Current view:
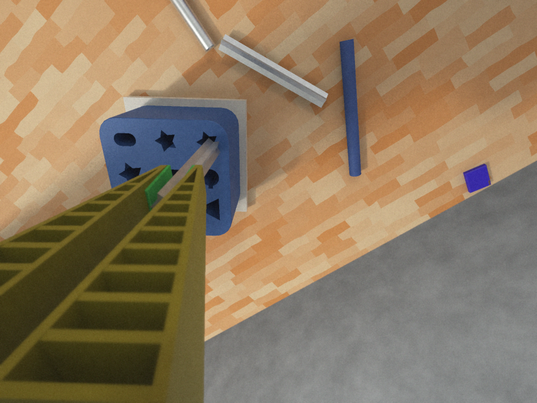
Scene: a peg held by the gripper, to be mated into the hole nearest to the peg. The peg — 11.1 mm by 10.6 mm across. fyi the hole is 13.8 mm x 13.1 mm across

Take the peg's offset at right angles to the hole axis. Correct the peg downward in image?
No
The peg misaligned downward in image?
Yes
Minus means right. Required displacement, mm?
2.8 mm
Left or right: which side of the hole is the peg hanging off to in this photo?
right
